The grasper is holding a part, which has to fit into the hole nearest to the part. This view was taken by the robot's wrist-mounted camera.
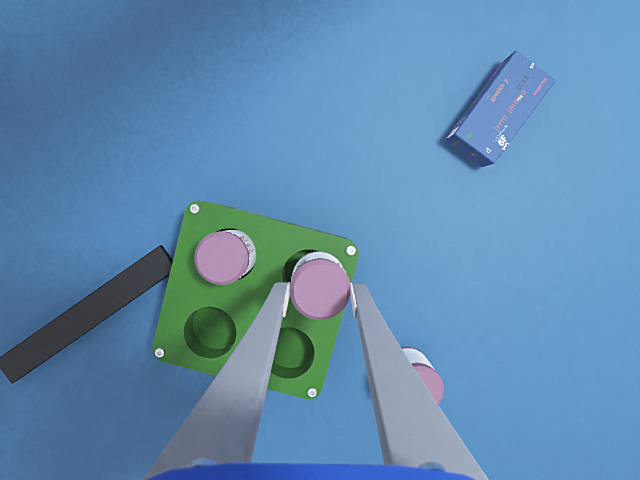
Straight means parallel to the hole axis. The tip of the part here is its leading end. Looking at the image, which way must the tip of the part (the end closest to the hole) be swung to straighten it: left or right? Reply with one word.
right
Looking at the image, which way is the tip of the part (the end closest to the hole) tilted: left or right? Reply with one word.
left
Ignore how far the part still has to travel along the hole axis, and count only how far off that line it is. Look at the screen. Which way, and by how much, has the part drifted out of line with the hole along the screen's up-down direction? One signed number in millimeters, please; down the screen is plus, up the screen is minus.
-1.5 mm
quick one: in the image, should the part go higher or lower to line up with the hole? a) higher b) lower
b
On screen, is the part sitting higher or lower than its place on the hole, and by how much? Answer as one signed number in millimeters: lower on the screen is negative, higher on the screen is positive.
+1.5 mm
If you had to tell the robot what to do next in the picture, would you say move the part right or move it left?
I'd say move it left.
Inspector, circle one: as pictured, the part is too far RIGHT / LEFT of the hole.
Right
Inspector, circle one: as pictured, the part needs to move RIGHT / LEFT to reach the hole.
Left
